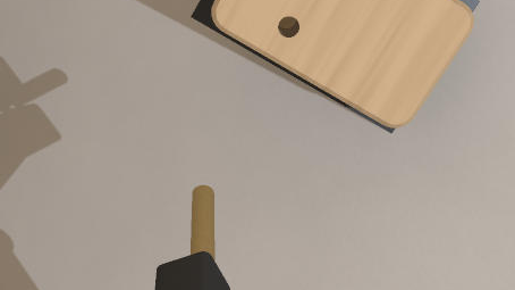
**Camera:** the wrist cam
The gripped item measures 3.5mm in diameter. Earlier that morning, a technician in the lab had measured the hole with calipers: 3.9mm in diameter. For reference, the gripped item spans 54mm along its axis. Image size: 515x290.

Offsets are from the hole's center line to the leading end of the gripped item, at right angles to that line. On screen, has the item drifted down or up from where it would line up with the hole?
Down

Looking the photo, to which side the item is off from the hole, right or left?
Left

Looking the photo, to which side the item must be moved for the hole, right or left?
Right

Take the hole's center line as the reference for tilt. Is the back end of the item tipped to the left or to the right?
right

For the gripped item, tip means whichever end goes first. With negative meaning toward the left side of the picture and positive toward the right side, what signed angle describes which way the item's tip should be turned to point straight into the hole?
+4°

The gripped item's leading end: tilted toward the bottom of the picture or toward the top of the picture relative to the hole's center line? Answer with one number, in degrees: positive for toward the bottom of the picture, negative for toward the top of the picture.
-18
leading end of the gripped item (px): [203, 192]
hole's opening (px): [288, 27]
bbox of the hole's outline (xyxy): [278, 16, 299, 37]
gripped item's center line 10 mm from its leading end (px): [202, 234]
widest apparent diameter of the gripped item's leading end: 22 px
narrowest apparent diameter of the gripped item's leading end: 17 px
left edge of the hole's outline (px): [278, 26]
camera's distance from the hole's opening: 13.2 cm
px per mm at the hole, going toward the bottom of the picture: 5.5
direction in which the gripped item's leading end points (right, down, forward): [0.00, -0.52, 0.86]
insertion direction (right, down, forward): [0.07, -0.22, 0.97]
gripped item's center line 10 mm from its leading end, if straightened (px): [197, 215]
